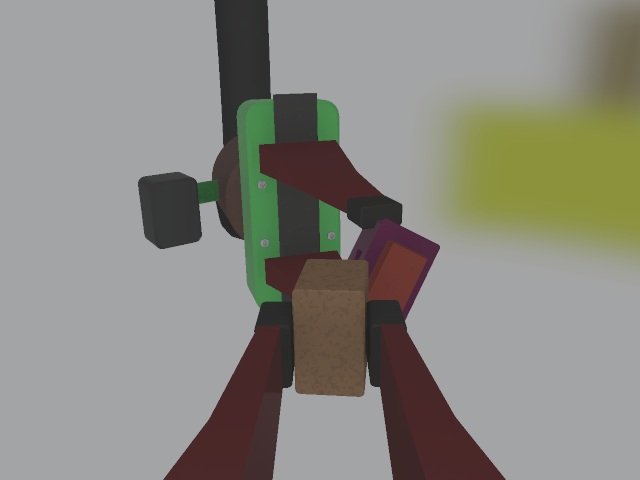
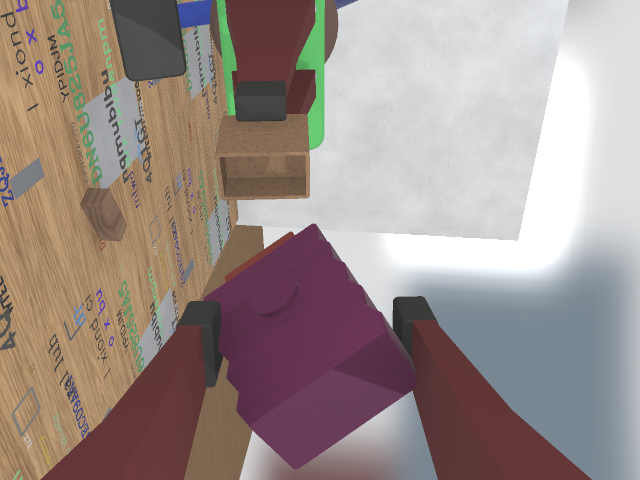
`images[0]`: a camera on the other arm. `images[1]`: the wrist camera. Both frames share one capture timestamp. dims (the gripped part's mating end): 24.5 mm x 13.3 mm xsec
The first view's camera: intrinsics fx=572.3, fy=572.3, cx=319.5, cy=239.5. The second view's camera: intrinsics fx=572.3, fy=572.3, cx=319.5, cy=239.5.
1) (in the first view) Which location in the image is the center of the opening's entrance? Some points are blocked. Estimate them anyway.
(337, 307)
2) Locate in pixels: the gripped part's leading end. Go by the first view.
(395, 282)
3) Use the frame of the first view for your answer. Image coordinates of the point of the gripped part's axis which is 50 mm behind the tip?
(371, 275)
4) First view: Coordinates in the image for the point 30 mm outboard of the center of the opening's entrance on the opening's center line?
(345, 272)
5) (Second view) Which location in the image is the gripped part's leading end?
(268, 267)
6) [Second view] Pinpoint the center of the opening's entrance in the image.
(264, 176)
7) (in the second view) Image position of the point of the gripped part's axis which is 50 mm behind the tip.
(324, 375)
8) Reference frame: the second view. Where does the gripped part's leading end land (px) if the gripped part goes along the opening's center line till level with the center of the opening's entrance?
(270, 217)
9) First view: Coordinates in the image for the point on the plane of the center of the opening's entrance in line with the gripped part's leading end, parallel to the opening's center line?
(395, 312)
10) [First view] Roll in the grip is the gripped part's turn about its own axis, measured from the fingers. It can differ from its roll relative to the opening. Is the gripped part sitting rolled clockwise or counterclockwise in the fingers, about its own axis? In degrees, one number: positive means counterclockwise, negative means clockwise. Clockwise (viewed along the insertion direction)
29
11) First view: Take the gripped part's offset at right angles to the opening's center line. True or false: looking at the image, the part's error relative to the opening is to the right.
True
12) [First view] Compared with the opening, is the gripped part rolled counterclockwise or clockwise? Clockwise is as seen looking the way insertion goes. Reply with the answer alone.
Counterclockwise
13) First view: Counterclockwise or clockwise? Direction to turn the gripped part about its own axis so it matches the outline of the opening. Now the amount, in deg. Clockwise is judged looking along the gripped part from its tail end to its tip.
Clockwise, 27°
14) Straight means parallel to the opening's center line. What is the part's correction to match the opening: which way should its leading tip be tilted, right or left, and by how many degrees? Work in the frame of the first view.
Left, 9 degrees
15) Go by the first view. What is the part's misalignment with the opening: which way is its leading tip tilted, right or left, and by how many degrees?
Right, 9 degrees
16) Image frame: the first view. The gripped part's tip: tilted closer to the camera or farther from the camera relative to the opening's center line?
Closer
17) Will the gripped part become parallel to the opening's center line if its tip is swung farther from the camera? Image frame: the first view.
Yes
